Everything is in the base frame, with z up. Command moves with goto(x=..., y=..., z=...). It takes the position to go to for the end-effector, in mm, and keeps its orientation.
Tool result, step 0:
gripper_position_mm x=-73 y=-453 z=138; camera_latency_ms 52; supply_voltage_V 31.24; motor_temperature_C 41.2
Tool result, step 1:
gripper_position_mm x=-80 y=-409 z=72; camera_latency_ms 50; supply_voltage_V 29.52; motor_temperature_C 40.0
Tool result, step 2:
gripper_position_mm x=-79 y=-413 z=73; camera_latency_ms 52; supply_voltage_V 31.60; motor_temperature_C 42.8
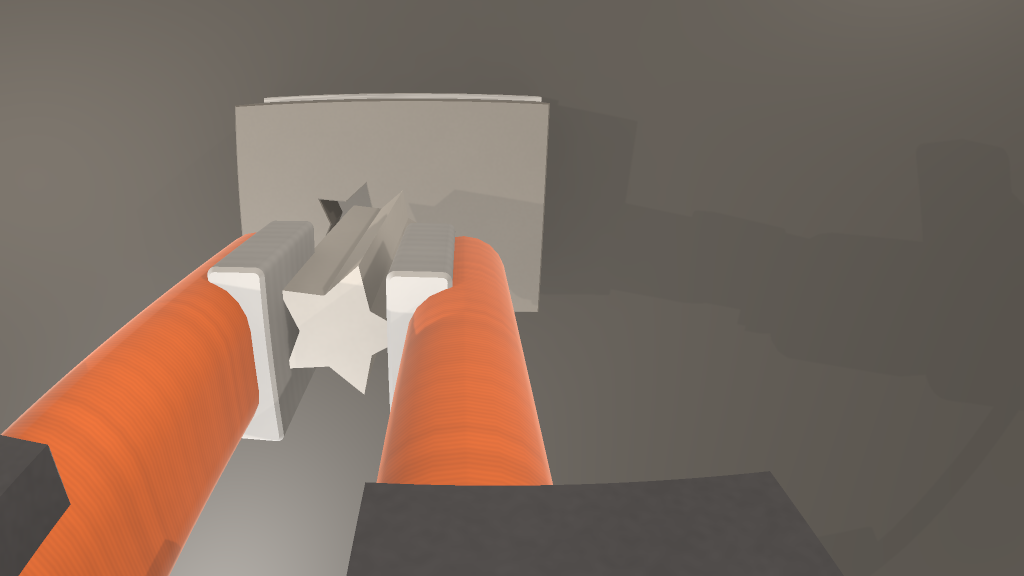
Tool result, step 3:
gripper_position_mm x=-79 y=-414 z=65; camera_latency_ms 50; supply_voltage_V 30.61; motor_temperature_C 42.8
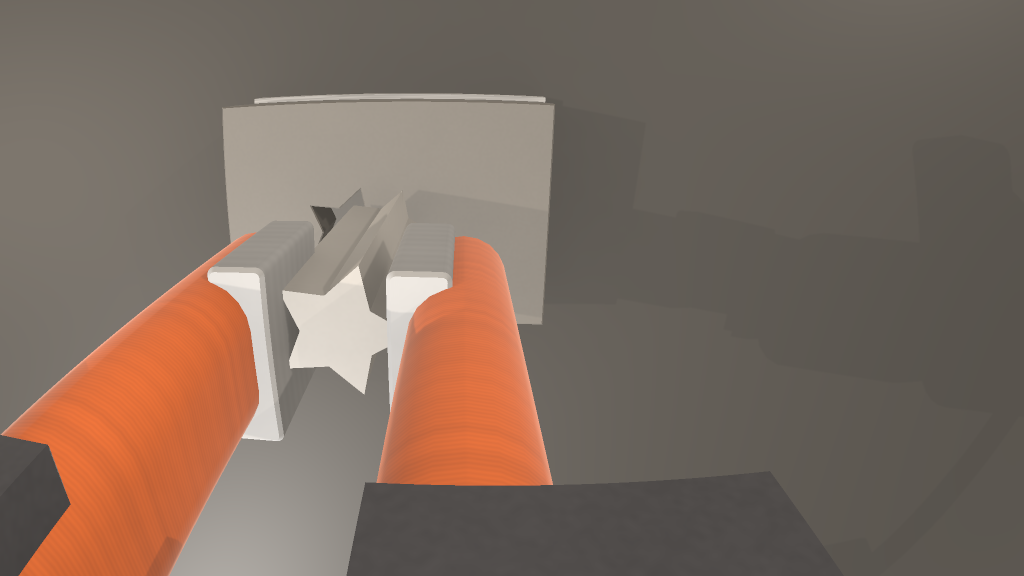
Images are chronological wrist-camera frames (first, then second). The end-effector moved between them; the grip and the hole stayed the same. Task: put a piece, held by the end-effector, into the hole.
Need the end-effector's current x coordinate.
-79 mm
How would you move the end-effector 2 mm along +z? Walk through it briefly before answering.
Now at x=-79 y=-414 z=65
Move by x=0 y=0 z=2
x: -79 + 0 = -79
y: -414 + 0 = -414
z: 65 + 2 = 67
=> goto(x=-79, y=-414, z=67)
